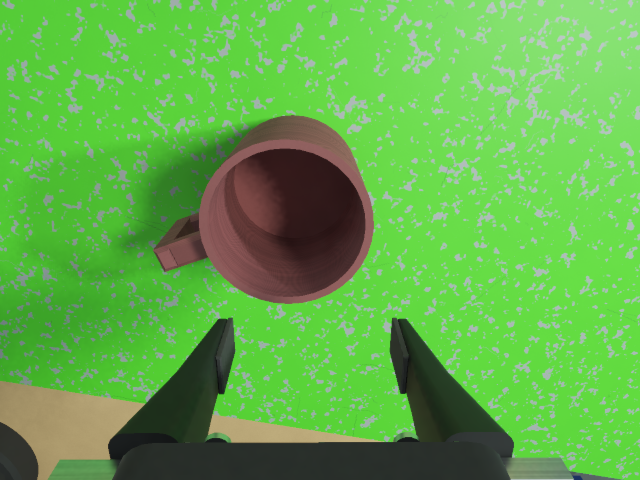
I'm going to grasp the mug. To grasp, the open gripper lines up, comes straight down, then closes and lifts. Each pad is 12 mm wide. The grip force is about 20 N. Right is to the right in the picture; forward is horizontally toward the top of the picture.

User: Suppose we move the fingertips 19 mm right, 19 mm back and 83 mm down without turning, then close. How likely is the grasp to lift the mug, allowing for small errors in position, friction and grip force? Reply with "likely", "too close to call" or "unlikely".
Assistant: unlikely

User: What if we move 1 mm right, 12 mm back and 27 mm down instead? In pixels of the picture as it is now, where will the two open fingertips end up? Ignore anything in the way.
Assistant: (250, 321) and (380, 321)

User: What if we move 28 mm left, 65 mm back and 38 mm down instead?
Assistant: (193, 413) and (304, 413)
